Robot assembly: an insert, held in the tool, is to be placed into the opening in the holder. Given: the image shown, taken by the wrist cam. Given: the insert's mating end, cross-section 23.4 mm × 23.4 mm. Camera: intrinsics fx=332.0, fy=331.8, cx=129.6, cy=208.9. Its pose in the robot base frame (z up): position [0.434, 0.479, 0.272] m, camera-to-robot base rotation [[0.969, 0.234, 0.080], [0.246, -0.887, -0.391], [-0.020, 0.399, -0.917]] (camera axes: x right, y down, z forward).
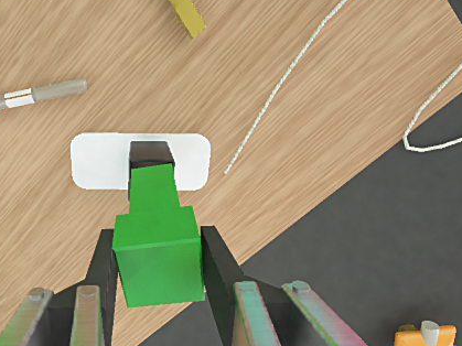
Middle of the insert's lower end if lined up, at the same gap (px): (152, 193)
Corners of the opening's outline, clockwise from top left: (131, 161), (172, 162), (170, 200), (130, 200)
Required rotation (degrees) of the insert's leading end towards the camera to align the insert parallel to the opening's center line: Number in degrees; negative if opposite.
-8
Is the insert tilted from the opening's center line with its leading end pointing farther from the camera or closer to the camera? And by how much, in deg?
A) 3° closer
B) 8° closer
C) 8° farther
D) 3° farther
B
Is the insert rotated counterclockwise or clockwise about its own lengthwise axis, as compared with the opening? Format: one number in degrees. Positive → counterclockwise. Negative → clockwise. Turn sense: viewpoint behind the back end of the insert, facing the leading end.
10
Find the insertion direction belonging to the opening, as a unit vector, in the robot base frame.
[0.00, 0.00, -1.00]
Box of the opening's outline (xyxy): [130, 161, 172, 200]
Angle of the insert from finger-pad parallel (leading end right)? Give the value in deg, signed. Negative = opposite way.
1
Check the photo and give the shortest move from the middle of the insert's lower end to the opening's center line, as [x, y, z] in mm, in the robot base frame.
[0.8, -6.6, 0.0]
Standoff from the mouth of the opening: 22 mm
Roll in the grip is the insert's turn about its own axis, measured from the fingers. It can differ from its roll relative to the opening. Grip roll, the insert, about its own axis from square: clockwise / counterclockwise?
Counterclockwise
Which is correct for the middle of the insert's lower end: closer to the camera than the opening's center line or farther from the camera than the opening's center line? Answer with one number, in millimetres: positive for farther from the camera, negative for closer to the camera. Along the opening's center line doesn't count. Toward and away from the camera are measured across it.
-6
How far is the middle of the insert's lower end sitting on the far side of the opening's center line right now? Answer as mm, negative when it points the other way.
-6
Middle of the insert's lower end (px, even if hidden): (154, 183)
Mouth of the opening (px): (151, 181)
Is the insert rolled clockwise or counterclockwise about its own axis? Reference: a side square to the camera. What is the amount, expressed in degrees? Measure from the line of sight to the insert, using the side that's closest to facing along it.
Counterclockwise, 4°
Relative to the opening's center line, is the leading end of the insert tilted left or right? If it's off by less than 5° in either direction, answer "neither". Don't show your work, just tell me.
neither
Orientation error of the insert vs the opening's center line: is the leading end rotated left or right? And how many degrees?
Right, 2°
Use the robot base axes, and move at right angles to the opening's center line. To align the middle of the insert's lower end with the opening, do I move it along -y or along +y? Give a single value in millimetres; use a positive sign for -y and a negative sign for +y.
7
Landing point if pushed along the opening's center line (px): (152, 172)
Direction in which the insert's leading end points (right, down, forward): [0.03, -0.53, 0.85]
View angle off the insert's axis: 28°
